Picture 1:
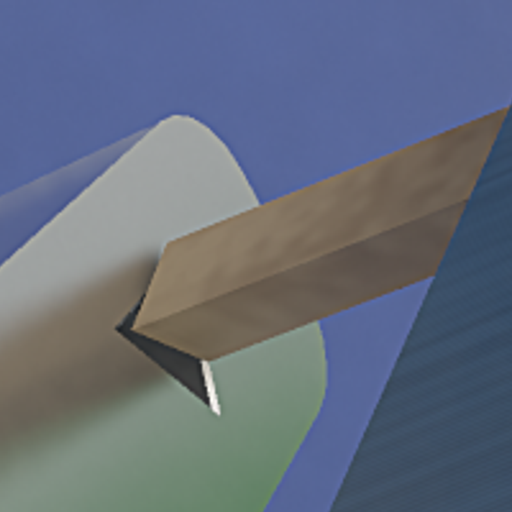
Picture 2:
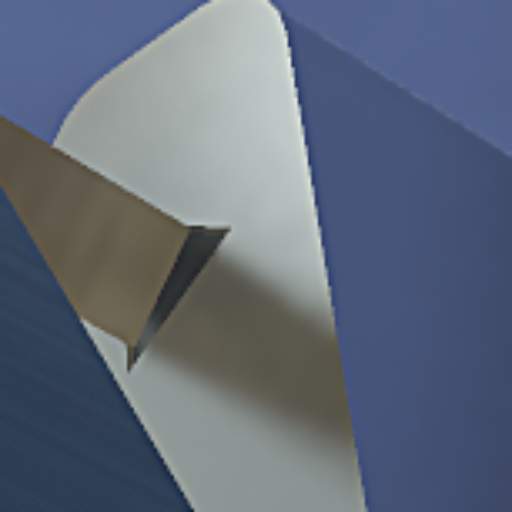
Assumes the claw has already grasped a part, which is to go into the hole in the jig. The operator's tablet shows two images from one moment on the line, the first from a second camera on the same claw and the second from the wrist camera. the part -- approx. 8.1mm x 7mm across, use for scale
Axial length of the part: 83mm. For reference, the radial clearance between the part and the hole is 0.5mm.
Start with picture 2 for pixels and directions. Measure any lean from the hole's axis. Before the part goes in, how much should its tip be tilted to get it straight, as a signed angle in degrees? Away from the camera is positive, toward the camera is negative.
-3°

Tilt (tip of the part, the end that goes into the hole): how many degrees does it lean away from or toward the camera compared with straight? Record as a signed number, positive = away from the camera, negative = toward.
3°

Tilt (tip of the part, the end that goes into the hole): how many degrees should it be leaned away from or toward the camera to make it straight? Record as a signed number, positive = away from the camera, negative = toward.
-3°

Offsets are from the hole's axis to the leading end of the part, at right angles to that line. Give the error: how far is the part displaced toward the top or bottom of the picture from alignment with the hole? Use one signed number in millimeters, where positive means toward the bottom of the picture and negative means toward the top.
+0.7 mm

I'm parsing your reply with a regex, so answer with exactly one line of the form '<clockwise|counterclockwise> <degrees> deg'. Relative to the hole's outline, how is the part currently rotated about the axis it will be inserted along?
counterclockwise 16 deg

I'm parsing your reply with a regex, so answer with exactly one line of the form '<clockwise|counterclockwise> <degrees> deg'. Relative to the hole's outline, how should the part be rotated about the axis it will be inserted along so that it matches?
clockwise 16 deg

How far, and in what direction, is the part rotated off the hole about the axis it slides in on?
16 degrees counterclockwise

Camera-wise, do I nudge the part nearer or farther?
nearer
